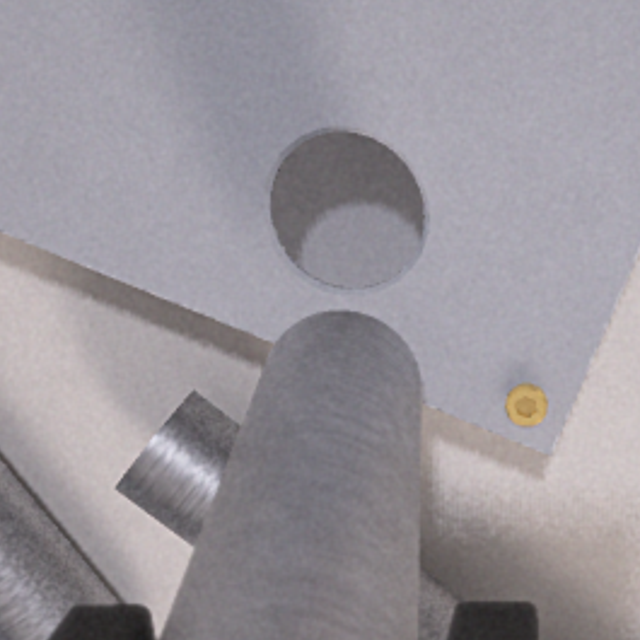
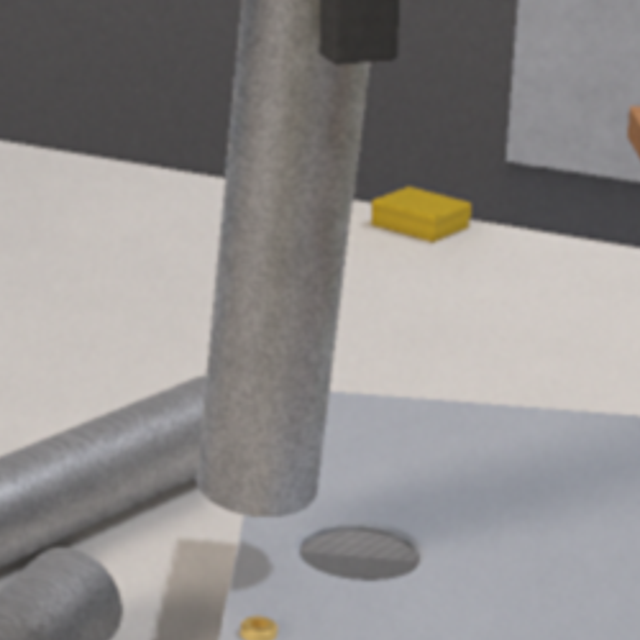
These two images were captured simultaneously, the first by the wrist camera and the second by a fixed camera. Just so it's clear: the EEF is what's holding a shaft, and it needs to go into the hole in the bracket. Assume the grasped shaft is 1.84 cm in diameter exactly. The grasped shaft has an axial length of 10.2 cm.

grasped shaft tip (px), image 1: (343, 388)
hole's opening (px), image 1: (346, 213)
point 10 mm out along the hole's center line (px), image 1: (329, 229)
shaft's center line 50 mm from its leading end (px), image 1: (310, 554)
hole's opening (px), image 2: (359, 549)
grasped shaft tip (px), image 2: (256, 483)
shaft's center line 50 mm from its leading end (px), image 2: (289, 181)
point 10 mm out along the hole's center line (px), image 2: (363, 490)
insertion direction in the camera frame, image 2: [-0.03, 0.97, 0.25]
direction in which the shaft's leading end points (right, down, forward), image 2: [-0.08, 0.93, 0.37]
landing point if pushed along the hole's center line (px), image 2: (253, 563)
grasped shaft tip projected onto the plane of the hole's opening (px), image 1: (362, 356)

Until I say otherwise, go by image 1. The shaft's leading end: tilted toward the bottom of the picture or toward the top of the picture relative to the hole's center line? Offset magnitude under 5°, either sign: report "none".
none

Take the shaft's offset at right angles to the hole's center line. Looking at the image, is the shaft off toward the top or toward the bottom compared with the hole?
It's off toward the bottom of the image.

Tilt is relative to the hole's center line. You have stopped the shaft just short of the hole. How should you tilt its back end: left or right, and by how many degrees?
Left, 7°

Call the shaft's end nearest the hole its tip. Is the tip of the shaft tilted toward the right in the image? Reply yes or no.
no

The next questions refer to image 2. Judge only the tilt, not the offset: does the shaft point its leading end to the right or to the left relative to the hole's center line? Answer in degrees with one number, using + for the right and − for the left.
-3

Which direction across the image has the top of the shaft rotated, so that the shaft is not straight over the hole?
Right
